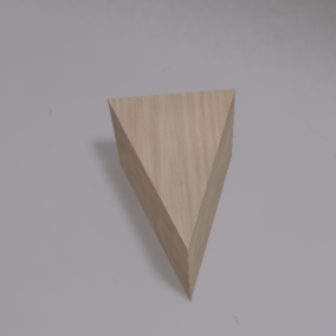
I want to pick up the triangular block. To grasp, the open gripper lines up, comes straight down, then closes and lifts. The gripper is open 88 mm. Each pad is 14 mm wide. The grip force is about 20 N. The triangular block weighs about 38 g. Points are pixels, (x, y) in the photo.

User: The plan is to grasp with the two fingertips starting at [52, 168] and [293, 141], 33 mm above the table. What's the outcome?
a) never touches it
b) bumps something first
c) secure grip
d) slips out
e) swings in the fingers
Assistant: c
